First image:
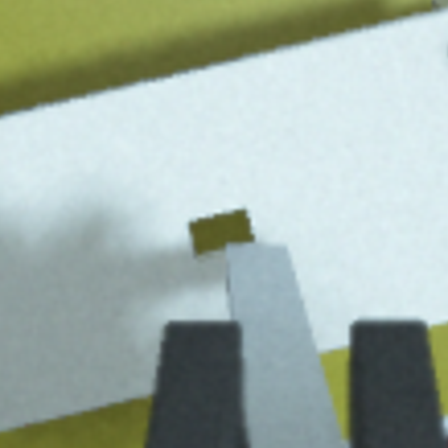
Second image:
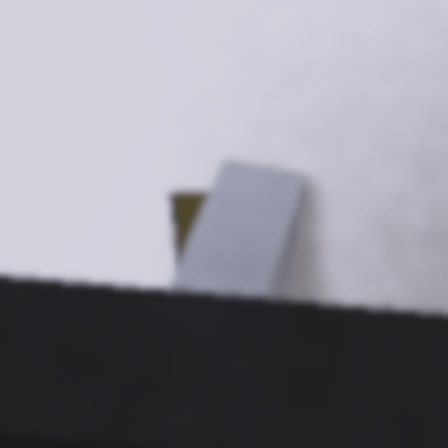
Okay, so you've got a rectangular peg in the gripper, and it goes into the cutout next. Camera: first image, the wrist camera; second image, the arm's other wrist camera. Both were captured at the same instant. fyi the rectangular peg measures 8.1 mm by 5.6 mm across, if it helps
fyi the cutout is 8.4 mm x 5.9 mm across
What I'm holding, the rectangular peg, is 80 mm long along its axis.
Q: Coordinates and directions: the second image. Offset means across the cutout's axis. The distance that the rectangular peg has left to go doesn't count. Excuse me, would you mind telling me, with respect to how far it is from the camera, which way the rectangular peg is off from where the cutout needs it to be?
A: Too near the camera

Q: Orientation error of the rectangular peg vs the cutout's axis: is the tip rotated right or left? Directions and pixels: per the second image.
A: right

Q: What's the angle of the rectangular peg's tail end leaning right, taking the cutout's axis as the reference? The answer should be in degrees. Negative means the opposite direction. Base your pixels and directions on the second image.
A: -3.1

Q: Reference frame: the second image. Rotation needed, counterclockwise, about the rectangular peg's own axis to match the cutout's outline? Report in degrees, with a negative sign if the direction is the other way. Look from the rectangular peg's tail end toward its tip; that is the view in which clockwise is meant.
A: 12.6

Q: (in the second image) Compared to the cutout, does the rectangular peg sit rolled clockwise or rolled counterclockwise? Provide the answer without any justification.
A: clockwise
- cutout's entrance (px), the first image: [221, 234]
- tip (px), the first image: [256, 264]
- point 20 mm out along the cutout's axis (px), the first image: [228, 287]
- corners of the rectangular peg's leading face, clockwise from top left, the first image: [225, 245], [286, 243], [287, 284], [226, 286]
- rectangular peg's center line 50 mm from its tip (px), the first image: [285, 413]
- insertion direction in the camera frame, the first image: [-0.11, -0.37, 0.92]
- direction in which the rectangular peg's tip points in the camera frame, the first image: [-0.11, -0.32, 0.94]
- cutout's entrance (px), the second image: [216, 247]
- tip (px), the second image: [256, 222]
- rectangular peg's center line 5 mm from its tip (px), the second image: [246, 249]
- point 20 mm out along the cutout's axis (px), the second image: [188, 362]
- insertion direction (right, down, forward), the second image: [0.11, -0.41, 0.90]
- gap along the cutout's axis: 5 mm
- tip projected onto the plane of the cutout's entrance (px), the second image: [262, 195]
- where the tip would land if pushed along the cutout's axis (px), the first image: [253, 251]

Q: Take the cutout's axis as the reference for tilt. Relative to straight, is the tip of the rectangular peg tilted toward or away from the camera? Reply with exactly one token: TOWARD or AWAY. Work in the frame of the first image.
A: AWAY

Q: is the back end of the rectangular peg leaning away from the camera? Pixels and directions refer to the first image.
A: no
